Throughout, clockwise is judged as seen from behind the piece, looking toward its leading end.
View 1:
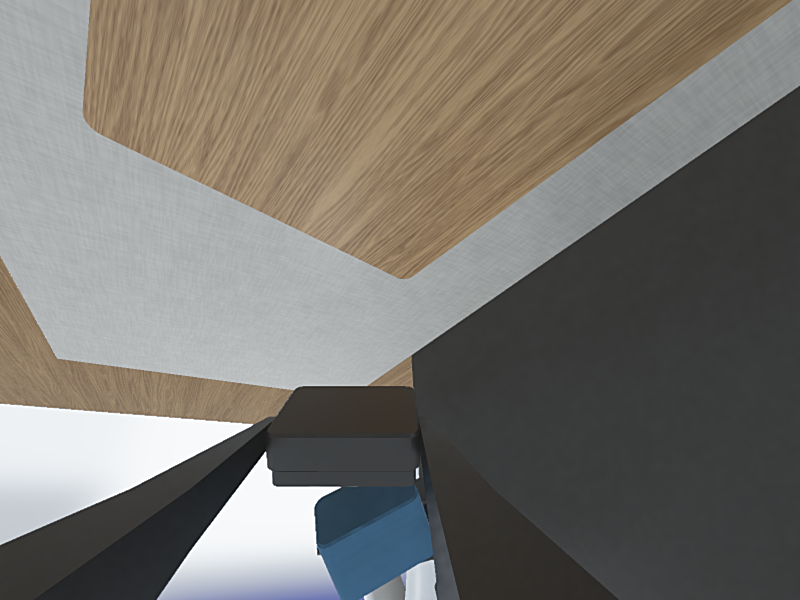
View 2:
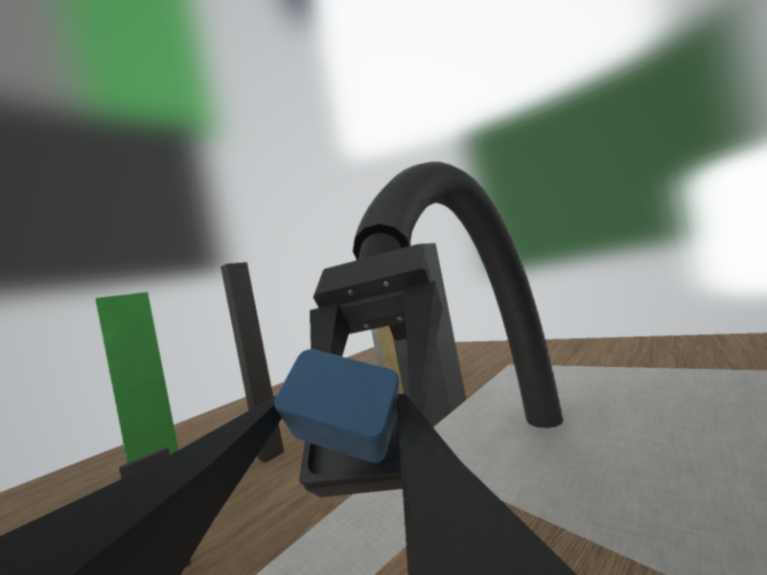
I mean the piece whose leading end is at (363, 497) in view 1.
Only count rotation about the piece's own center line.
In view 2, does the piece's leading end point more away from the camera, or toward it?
Away
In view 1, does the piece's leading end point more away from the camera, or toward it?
Toward
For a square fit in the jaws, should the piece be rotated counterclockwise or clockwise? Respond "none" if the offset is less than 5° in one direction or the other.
Counterclockwise
